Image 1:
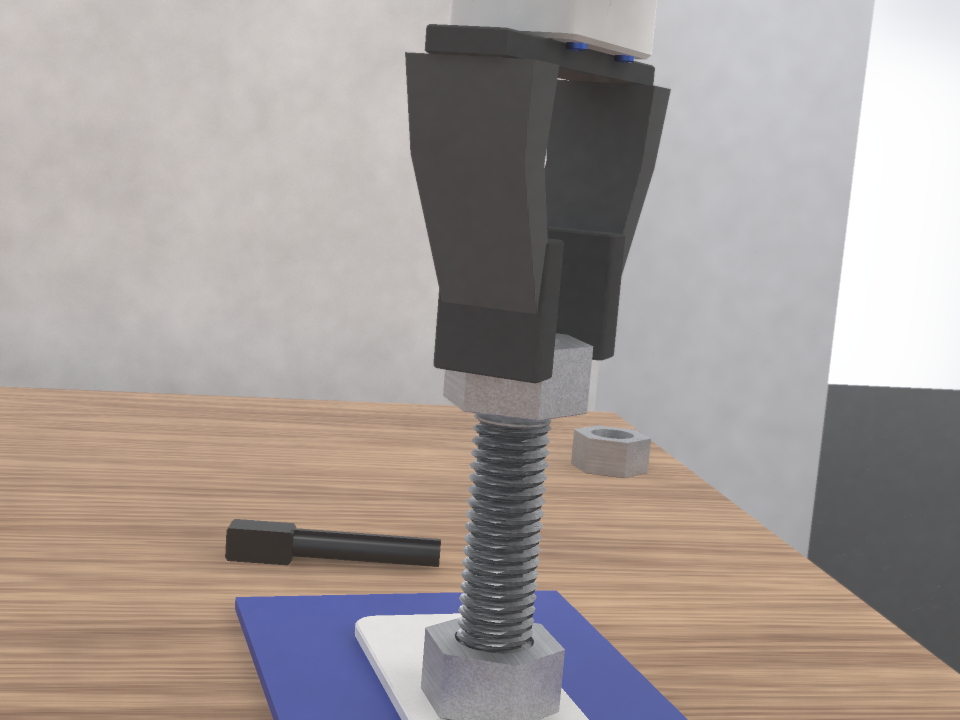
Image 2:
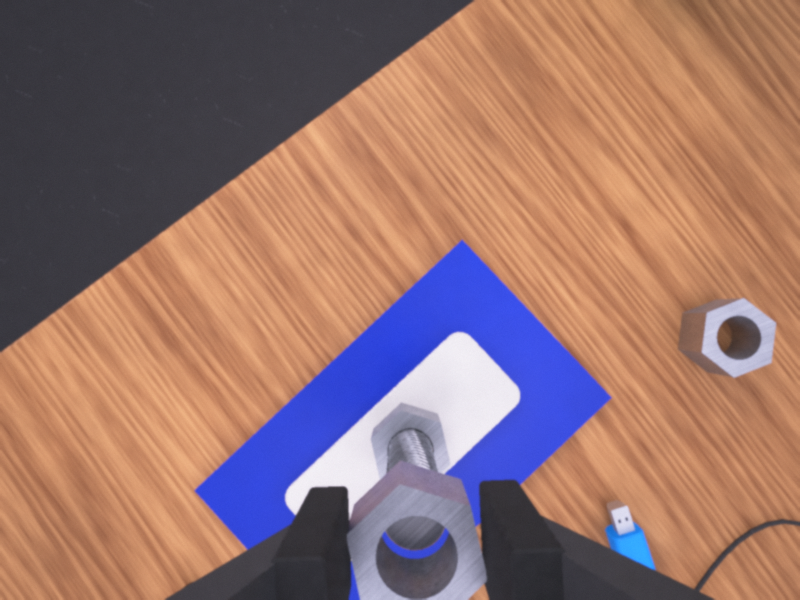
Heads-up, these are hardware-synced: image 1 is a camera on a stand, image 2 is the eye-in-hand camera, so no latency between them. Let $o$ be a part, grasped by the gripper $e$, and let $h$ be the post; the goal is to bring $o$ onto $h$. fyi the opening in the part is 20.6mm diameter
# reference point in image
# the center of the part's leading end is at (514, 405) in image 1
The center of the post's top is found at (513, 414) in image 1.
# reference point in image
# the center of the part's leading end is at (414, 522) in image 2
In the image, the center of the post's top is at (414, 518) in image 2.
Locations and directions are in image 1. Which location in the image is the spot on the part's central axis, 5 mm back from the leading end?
(515, 385)
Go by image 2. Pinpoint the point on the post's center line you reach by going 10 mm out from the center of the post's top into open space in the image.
(415, 536)
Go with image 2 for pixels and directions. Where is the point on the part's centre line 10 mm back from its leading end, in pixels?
(415, 541)
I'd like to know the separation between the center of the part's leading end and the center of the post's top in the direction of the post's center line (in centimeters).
0.24
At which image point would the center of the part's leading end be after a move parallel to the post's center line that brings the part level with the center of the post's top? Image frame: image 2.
(414, 518)
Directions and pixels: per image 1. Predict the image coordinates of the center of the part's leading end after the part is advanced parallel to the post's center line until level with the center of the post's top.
(513, 414)
